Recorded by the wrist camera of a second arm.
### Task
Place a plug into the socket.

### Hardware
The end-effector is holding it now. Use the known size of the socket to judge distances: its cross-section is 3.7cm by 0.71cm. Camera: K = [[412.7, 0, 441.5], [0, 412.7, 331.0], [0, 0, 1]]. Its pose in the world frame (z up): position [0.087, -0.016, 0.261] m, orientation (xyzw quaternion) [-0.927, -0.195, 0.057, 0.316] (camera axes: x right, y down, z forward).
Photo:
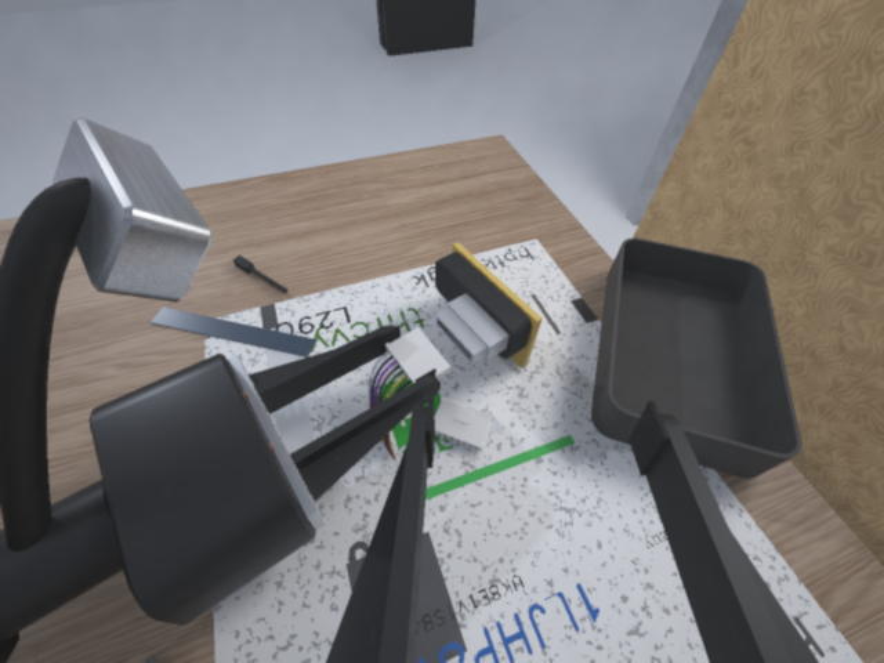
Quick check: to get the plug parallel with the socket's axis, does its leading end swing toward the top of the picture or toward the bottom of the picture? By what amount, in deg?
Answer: Down, 1°
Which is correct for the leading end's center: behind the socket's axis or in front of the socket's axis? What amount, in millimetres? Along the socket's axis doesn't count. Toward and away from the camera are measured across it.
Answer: Can't tell exactly from this view: somewhere between 5.0 mm in front and 5.0 mm behind. I'd look again from closer, or from another side.
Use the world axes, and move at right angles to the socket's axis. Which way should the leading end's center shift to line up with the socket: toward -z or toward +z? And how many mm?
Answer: +z, 0.9 mm
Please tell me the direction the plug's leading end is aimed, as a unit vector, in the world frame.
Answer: [0.51, 0.86, 0.05]
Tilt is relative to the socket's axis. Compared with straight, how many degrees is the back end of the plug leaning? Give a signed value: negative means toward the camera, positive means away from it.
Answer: +3°
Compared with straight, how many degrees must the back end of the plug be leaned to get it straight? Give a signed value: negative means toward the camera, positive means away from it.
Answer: -3°
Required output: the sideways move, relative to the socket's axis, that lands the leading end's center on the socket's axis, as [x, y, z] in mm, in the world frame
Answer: [1.3, -0.8, 0.9]
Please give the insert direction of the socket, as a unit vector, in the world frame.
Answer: [0.51, 0.86, 0.00]
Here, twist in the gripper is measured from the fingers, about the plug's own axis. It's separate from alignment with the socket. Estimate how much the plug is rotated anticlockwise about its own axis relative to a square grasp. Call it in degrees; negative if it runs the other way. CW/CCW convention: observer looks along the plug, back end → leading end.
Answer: -3
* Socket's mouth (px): (453, 338)
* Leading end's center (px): (434, 348)
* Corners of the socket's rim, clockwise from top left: (437, 317), (471, 354), (470, 361), (437, 324)
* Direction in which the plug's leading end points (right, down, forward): [0.81, -0.48, 0.33]
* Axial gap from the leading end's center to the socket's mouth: 14.8 mm
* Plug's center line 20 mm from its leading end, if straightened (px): (408, 363)
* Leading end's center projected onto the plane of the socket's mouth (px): (452, 338)
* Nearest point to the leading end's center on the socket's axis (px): (435, 349)
